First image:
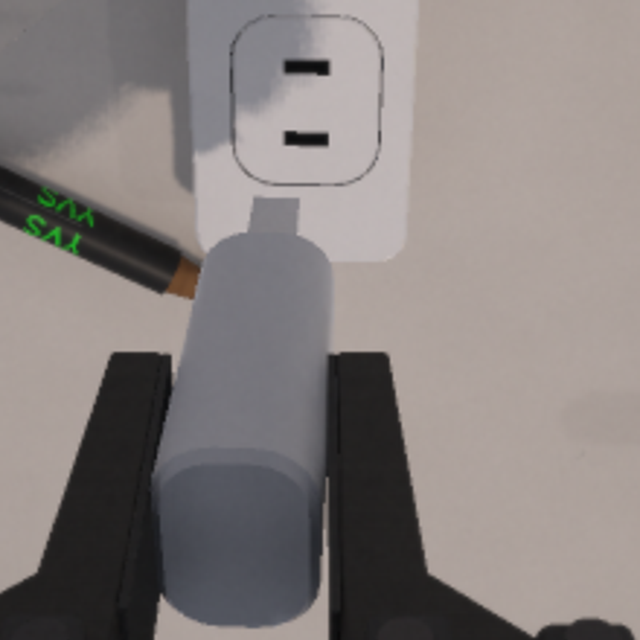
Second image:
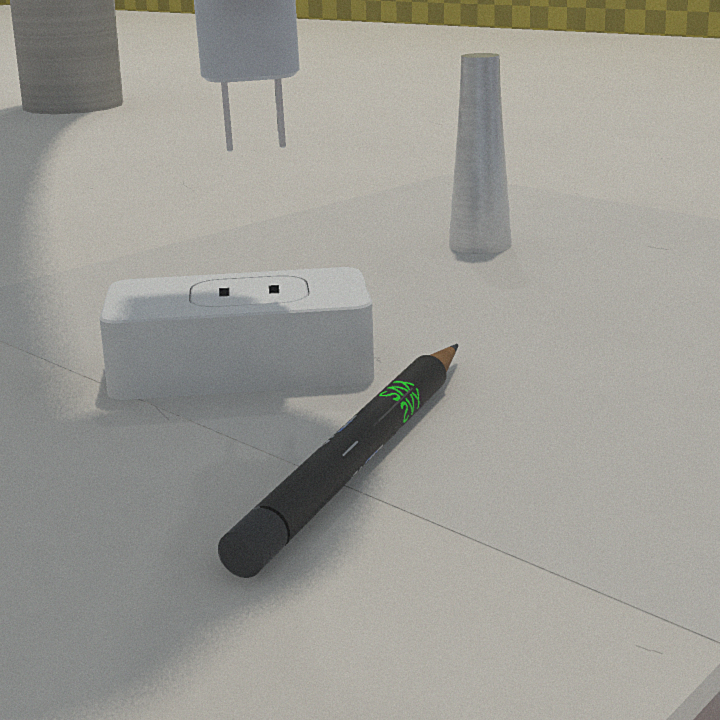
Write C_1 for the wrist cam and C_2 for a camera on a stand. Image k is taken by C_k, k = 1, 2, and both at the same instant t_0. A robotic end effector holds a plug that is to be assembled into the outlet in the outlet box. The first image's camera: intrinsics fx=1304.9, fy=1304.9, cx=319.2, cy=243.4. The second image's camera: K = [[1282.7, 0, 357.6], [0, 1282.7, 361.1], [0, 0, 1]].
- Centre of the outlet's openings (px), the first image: [306, 103]
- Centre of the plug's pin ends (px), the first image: [278, 241]
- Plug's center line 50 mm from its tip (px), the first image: [245, 475]
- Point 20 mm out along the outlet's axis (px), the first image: [305, 159]
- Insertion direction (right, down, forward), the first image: [0.00, -0.51, 0.86]
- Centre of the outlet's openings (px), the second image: [249, 290]
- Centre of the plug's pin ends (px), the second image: [256, 147]
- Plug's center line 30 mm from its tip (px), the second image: [246, 20]
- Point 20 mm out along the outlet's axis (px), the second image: [244, 214]
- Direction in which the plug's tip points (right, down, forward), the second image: [0.05, 0.92, 0.38]
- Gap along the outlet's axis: 37 mm
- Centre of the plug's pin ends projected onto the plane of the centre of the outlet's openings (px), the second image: [264, 293]
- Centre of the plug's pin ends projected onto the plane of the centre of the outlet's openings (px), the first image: [284, 125]
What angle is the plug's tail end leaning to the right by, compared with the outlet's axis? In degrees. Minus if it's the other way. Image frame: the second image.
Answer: -1.1
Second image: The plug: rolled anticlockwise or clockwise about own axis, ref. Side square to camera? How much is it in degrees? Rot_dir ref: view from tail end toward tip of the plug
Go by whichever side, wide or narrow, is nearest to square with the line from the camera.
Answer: Anticlockwise, 1.0 degrees
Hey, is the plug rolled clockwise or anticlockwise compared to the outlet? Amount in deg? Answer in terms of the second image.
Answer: Anticlockwise, 0.7 degrees
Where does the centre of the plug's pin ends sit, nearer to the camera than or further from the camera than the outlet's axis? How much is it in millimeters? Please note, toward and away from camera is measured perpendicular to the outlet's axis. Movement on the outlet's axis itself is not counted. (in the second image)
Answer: Nearer, 4 mm
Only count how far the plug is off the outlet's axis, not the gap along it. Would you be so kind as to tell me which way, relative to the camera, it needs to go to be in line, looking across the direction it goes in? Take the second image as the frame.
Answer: Away from the camera
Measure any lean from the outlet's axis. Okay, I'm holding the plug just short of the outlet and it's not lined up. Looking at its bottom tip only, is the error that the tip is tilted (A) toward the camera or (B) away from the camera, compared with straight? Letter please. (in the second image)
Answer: B
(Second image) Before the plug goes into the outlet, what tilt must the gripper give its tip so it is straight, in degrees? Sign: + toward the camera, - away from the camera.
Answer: +2.3°
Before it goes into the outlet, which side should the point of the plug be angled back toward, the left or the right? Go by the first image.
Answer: It should be angled back toward the left.
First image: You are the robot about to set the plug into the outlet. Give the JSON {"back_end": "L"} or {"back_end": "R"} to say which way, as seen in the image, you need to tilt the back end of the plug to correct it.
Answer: {"back_end": "R"}
